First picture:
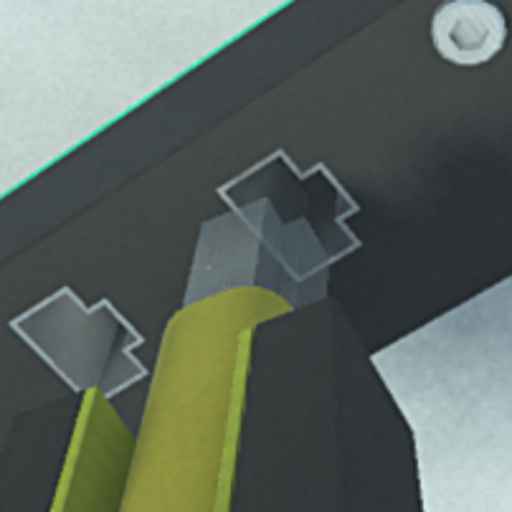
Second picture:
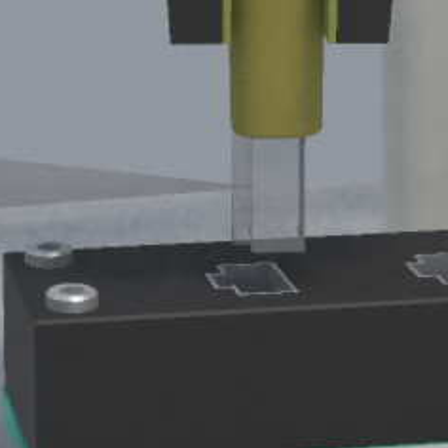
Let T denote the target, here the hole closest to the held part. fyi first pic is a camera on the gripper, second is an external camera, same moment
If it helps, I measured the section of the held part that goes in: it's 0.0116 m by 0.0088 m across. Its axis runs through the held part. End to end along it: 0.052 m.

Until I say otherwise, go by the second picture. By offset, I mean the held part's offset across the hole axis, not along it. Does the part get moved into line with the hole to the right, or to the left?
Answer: left
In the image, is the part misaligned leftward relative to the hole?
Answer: No
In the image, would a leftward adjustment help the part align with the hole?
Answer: Yes
